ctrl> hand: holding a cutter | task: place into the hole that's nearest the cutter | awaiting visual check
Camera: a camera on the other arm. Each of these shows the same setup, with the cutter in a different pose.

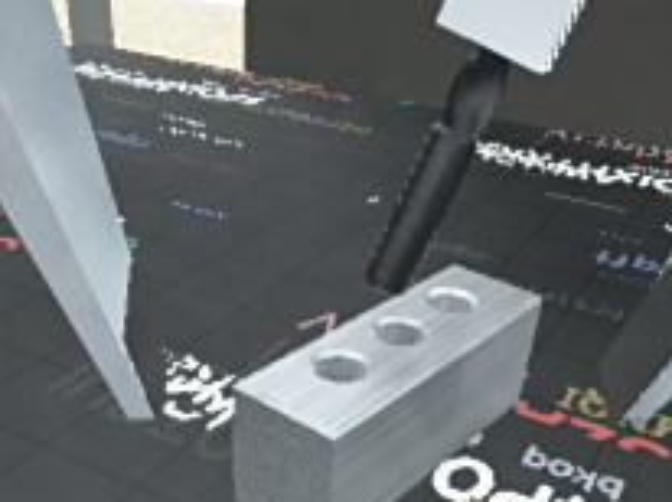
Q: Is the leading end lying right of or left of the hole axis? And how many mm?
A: Left, 5 mm
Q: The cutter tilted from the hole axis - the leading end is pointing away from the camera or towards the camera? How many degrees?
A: Towards, 6°
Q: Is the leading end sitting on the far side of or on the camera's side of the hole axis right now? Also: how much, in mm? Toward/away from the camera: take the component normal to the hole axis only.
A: Camera's side, 3 mm
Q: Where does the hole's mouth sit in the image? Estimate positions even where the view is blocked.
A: [399, 330]

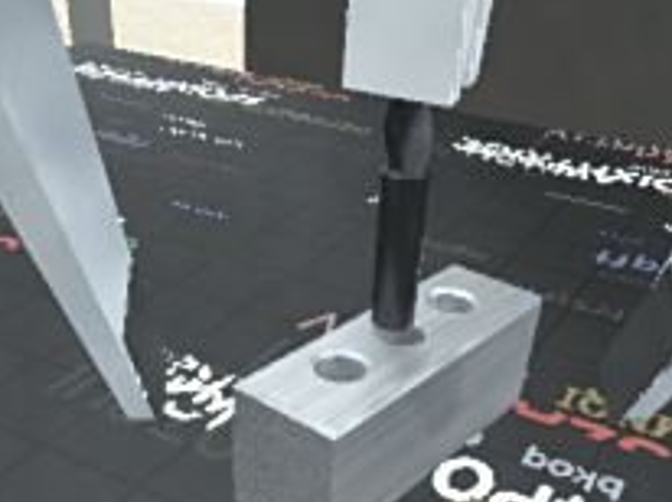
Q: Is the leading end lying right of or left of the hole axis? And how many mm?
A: Left, 2 mm
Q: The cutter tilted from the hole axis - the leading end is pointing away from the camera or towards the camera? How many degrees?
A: Towards, 1°
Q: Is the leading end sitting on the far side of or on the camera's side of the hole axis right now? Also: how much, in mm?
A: Camera's side, 1 mm
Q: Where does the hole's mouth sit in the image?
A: [399, 330]

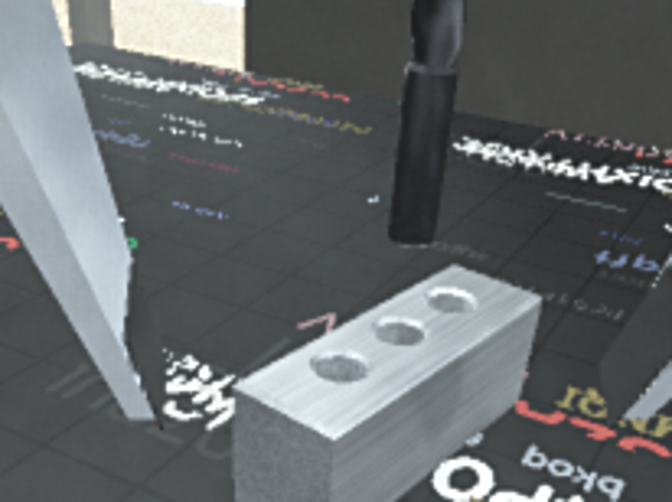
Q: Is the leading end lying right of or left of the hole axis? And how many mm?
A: 0 mm
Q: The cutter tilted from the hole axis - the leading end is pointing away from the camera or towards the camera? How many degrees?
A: 0°
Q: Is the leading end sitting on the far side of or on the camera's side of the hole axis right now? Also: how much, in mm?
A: 0 mm
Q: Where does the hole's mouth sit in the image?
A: [399, 330]
